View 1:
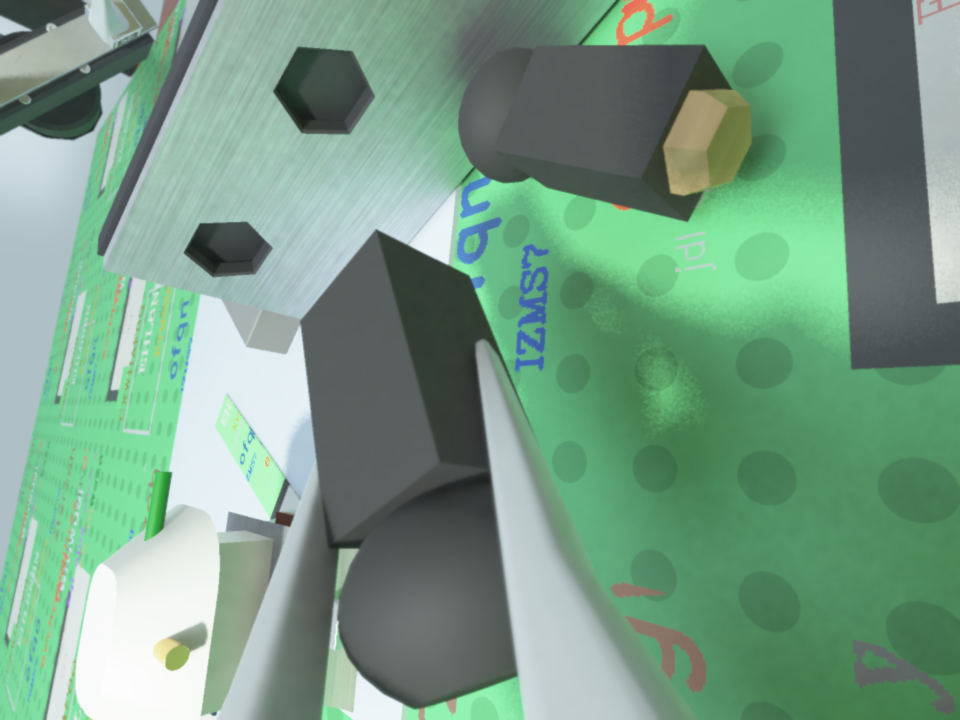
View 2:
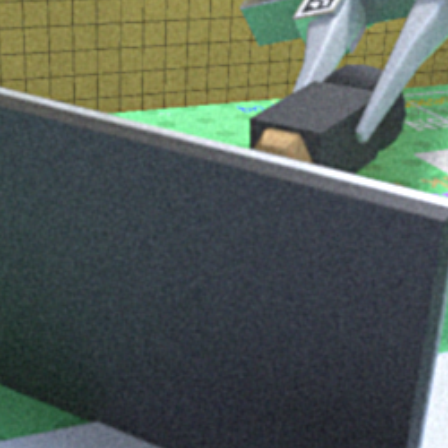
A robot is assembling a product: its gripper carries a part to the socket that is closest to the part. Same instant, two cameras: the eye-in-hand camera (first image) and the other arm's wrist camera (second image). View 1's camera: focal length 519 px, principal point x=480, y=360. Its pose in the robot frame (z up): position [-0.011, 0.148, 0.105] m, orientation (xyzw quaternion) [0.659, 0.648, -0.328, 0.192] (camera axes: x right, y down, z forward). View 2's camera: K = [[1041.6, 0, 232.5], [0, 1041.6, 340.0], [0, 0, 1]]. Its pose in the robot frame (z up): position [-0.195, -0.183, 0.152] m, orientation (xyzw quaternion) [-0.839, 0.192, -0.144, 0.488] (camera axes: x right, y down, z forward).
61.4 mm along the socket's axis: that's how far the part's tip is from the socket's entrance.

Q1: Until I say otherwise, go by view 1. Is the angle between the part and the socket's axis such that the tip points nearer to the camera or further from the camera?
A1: further

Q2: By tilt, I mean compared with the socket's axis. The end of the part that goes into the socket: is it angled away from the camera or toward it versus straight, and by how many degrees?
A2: Away from the camera, 3°

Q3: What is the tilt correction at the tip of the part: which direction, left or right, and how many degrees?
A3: Left, 2°

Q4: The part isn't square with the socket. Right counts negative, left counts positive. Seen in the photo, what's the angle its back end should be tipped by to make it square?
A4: -2°

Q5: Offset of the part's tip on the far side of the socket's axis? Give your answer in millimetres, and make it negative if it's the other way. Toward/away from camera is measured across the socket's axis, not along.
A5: +0.9

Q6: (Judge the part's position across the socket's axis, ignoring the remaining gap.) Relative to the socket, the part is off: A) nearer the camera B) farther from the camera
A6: B

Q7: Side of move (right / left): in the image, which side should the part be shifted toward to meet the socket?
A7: Right

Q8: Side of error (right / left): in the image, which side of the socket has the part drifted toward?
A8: Left

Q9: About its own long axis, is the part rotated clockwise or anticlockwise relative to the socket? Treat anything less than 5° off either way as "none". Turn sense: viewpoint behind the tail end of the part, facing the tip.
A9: none
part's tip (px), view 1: x=379, y=271
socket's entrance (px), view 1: x=325, y=94
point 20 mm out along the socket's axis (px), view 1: x=341, y=140
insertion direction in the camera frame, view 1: [-0.33, -0.80, 0.51]
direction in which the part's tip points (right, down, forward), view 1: [-0.29, -0.78, 0.55]
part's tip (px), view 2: x=272, y=167
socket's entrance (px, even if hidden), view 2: x=146, y=230
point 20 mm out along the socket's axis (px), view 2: x=190, y=206
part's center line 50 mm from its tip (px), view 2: x=347, y=118
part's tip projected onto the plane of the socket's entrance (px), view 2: x=150, y=231
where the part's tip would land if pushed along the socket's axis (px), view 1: x=324, y=98

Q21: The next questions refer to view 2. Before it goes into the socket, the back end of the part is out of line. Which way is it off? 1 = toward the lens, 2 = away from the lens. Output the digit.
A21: 1

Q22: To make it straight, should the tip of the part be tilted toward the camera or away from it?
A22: The tip should be tilted 2° toward the camera.
